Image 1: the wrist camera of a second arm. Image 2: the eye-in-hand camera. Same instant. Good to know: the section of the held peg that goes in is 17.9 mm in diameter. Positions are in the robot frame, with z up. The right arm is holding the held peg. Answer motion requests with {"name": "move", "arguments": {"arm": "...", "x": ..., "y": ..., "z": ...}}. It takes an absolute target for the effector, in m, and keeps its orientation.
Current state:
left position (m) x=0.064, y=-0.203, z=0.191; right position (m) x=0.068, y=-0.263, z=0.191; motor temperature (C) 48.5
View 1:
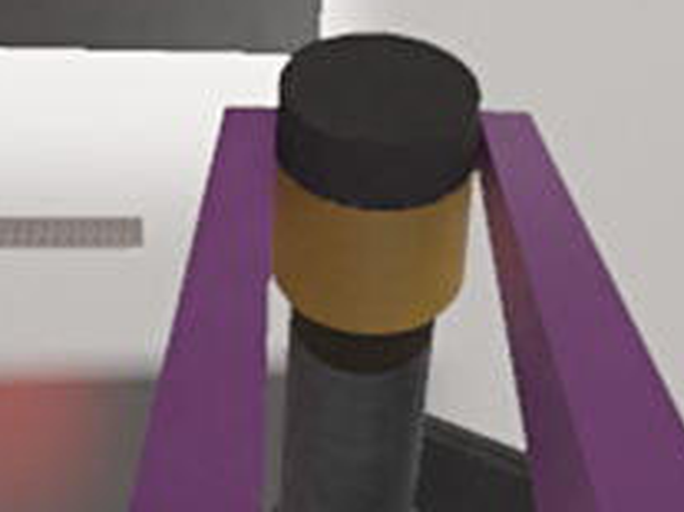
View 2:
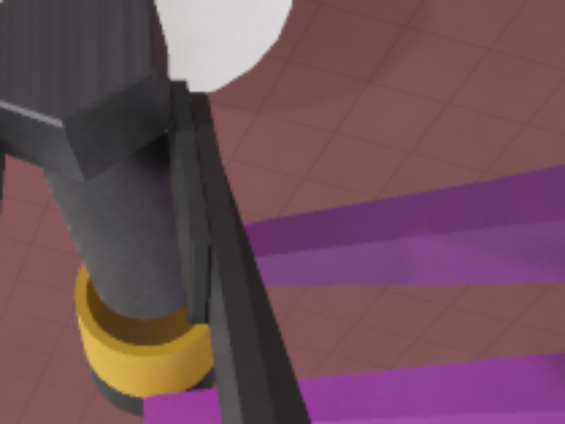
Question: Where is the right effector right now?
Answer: x=0.068, y=-0.263, z=0.191
